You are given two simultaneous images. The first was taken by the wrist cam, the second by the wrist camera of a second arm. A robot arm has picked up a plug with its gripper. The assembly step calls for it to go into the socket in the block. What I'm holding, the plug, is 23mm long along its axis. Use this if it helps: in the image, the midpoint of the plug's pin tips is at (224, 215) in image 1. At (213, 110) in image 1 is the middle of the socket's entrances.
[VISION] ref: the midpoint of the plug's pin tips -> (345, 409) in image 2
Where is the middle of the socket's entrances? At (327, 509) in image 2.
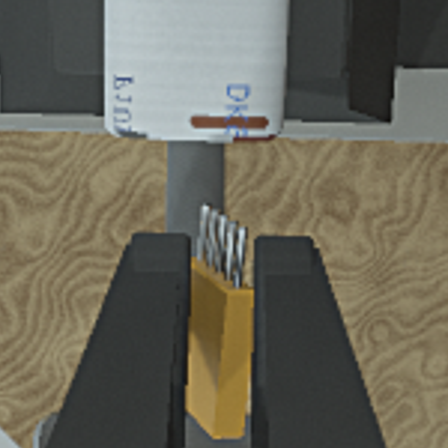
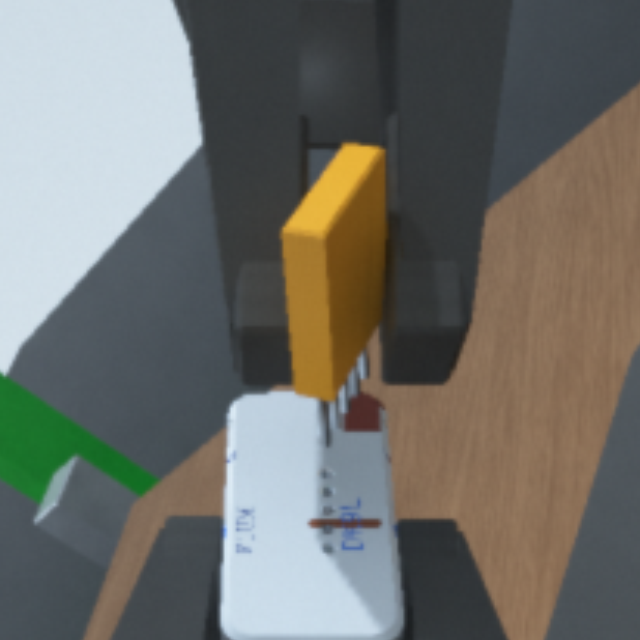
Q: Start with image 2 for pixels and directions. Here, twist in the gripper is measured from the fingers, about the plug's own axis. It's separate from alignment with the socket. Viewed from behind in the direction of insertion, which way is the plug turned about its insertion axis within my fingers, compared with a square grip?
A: Clockwise

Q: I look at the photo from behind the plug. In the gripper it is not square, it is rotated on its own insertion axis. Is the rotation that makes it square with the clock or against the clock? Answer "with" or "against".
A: against

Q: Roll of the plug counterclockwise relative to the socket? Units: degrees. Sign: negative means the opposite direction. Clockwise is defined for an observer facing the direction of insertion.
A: -22

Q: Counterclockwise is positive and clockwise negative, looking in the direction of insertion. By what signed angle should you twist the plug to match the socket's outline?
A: +22°

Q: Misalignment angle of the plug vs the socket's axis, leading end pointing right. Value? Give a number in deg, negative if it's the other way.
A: 4

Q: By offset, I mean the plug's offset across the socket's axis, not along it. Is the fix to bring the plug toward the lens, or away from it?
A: Toward the lens, 2.4 mm.
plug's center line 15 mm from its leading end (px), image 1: (210, 350)
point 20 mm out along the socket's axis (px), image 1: (208, 292)
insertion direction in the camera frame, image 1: [0.03, -0.95, -0.31]
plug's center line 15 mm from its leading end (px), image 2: (338, 268)
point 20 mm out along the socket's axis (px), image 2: (332, 344)
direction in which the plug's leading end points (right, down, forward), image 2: [0.09, 0.69, 0.72]
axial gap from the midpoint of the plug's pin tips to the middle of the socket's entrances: 10.7 mm
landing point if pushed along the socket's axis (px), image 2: (342, 492)
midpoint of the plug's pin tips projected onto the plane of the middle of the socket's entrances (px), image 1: (228, 114)
